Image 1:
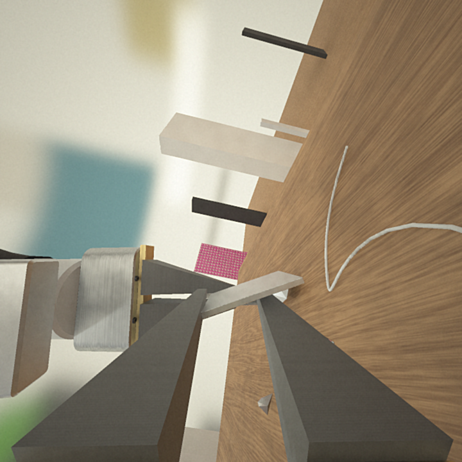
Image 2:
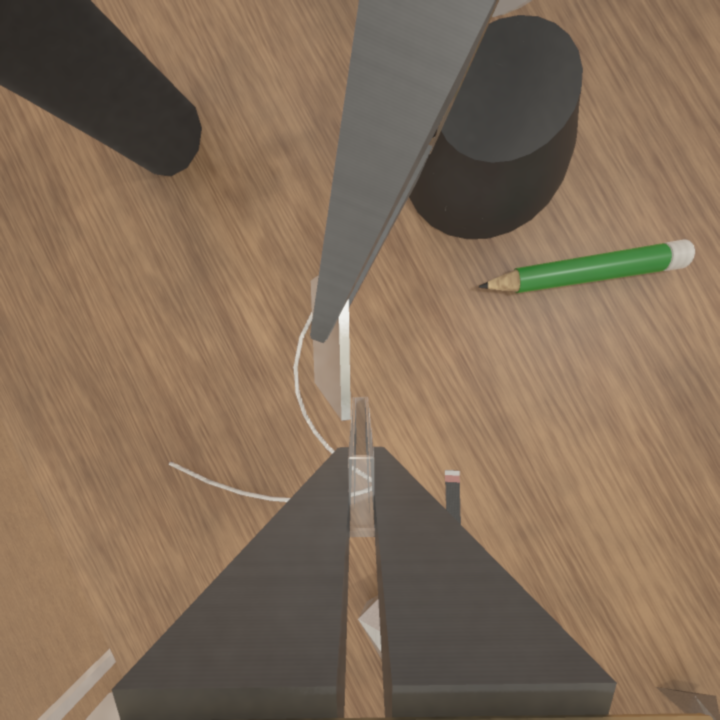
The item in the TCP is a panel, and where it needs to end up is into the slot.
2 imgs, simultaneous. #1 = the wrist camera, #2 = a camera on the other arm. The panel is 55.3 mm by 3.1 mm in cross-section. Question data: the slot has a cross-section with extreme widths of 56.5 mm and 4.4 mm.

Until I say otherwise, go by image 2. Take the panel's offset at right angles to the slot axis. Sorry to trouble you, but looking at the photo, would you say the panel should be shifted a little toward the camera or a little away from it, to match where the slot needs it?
toward
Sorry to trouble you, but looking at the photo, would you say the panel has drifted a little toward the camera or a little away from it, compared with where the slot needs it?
away
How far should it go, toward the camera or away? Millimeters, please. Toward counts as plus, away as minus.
+13.1 mm
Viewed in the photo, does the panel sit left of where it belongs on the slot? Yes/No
Yes
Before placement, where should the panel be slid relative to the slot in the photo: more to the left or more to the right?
It should be slid more to the right.
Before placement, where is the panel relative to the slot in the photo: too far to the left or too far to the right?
It's too far to the left.
